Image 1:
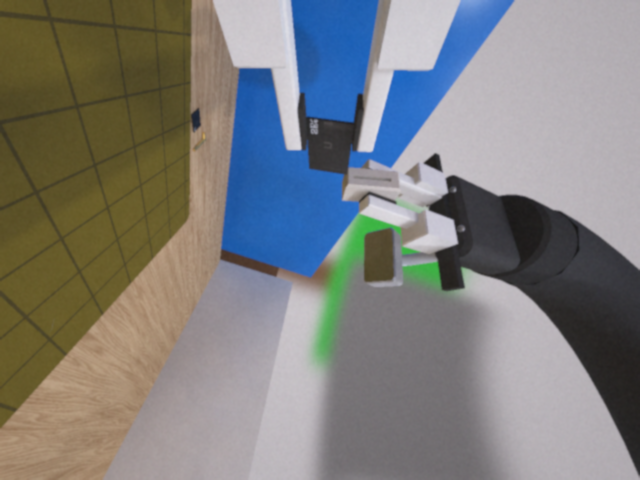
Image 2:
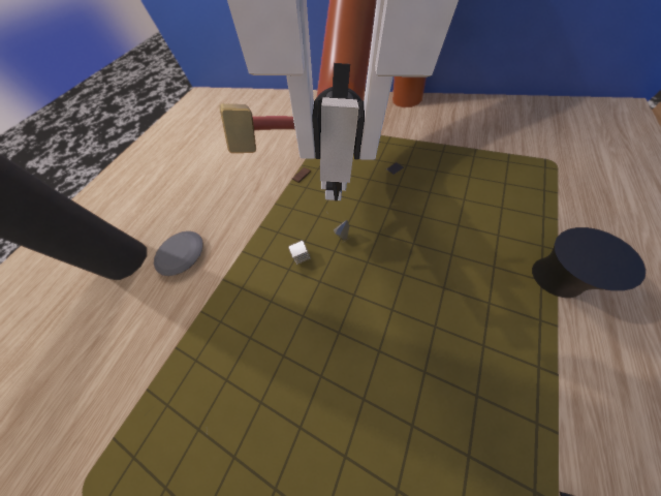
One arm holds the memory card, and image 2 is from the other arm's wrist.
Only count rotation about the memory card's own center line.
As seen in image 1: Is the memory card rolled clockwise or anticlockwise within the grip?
clockwise

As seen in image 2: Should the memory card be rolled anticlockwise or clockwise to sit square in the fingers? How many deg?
10° clockwise
